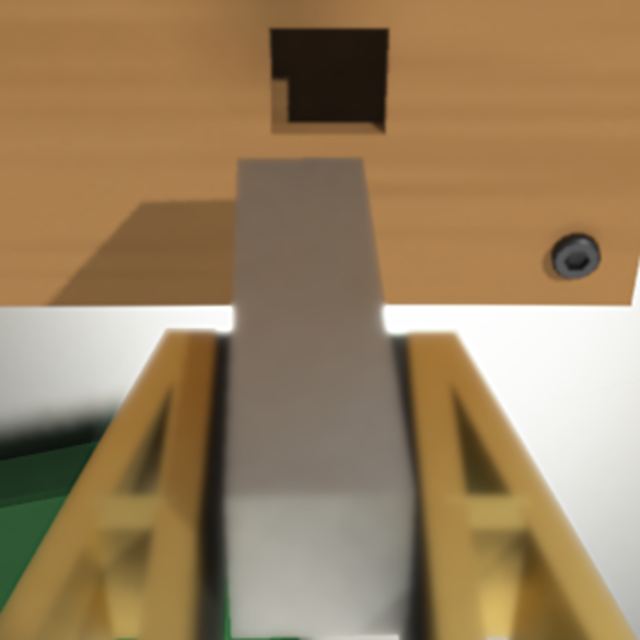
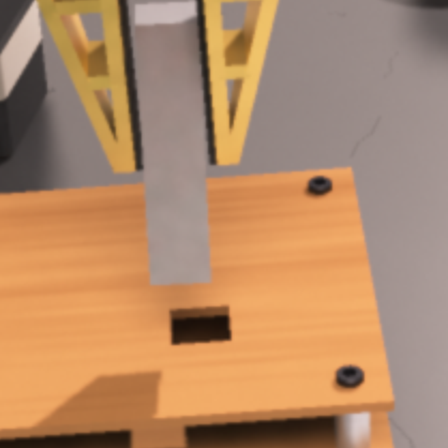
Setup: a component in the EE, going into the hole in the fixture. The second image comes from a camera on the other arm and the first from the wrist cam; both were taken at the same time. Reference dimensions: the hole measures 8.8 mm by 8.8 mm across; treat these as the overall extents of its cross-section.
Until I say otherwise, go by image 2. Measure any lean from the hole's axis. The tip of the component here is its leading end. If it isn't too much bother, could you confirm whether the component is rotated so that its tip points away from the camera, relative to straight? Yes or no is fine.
No
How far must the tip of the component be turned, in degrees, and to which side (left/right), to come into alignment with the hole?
2 degrees, right
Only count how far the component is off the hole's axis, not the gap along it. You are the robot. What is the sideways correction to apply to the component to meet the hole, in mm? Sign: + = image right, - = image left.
+2.1 mm
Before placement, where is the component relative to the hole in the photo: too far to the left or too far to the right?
It's too far to the left.
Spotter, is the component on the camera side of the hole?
Yes
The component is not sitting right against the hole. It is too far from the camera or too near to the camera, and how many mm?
Too near to the camera, by 3.6 mm.
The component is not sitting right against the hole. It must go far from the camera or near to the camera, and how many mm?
Far from the camera, by 3.6 mm.
